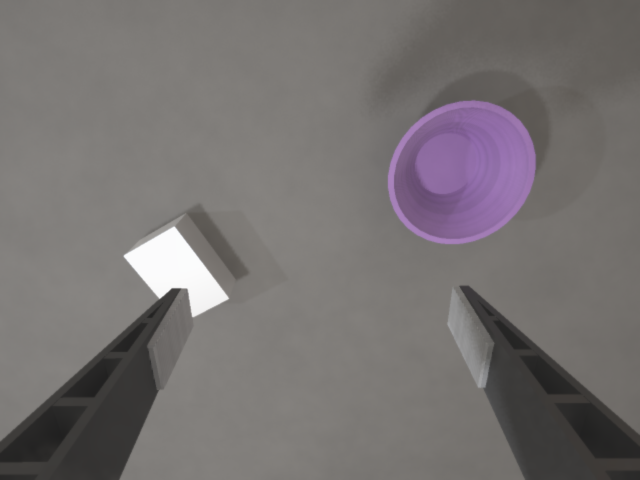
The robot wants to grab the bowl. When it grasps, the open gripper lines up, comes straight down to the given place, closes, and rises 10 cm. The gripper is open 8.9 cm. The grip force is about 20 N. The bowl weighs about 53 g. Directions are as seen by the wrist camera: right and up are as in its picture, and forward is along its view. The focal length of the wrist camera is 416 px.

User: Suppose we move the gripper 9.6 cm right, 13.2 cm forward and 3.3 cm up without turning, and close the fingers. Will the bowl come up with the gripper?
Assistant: No.

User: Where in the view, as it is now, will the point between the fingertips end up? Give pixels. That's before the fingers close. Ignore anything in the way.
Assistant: (465, 225)

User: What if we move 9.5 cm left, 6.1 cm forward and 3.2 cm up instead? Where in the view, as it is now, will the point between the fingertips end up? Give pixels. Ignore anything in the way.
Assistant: (127, 221)

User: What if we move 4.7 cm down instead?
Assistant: (320, 441)

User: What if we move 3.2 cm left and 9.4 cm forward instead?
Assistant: (264, 279)

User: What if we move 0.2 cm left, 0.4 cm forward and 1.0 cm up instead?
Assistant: (313, 275)
